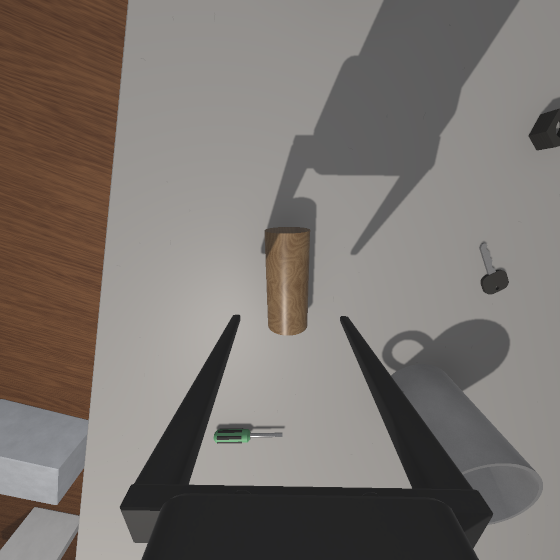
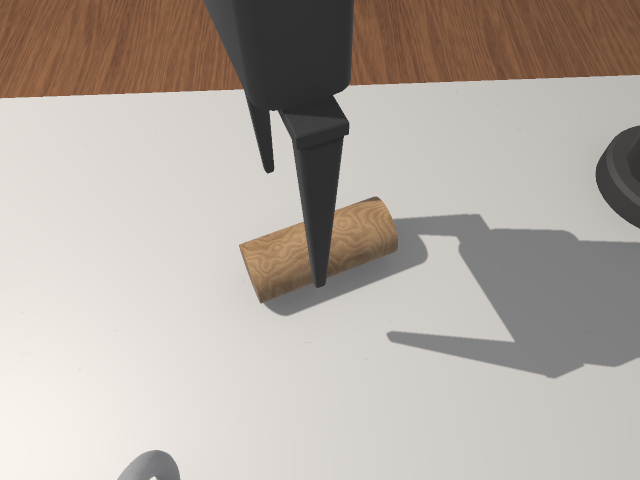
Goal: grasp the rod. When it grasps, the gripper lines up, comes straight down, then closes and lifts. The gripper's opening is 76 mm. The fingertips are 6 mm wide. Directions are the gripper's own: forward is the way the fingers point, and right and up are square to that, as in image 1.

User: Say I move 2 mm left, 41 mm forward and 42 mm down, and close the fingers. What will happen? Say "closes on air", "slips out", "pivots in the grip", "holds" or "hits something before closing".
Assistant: closes on air

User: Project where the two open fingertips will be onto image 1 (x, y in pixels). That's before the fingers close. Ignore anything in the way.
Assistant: [247, 333] and [323, 334]

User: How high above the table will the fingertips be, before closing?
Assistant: 18 mm
